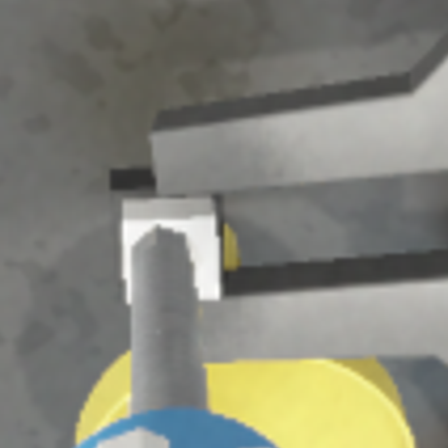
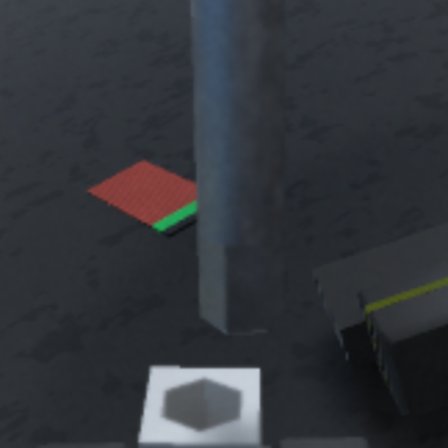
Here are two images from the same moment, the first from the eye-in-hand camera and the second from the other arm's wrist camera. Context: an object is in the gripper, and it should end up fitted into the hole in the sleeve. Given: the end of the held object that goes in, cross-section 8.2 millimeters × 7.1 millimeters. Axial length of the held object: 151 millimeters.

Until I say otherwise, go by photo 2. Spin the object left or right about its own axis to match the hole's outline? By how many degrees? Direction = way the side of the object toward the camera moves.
Right, 20 deg
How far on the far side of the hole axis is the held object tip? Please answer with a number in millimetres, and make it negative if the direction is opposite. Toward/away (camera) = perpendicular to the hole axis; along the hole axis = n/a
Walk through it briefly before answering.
Photo 2: tip at (242, 317), hole at (202, 403)
Photo 1: tip at (162, 252), hole at (171, 260)
Let g be the gap along the axis, d the offset away from photo 2's camera, and s the offset to the right in photo 2
s ≈ 4.1 mm
In photo 2 it looks 8.1 mm out along the axis: 0.81 g + 0.59 d - 0.01 s = 8.1
In photo 1 it looks -1.0 mm across the axis (right is positive): -1.0 d + 0.01 s = -1.0
Solving: g = 9.3 mm, d = 1.0 mm
Answer: 1.0
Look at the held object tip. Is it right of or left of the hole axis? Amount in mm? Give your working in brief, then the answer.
Tip at (242, 317), hole at (202, 403)
Gap along the axis ≈ 9.3 mm
Pushed straight in, it lands at (243, 396)
Its miss has a component of 41.4 px right
Scale that way ≈ 10.03 px/mm
Offset = 41.4 / 10.03 = 4.1 mm
Answer: Right, 4.1 mm
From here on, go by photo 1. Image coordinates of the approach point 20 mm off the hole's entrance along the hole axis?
(176, 307)
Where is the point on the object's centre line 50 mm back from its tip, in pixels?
(169, 391)
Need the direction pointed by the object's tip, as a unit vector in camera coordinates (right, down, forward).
[-0.04, -0.29, 0.96]
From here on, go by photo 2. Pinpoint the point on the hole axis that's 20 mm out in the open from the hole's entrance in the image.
(196, 226)
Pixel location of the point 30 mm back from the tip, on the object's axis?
(238, 22)
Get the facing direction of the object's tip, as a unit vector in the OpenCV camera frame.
[0.02, 0.92, 0.39]
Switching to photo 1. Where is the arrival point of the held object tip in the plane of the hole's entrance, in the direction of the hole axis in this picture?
(160, 232)
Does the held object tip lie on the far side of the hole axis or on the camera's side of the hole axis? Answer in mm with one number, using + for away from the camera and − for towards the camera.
-4.1
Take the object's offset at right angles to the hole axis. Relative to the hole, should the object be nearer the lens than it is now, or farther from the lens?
Farther
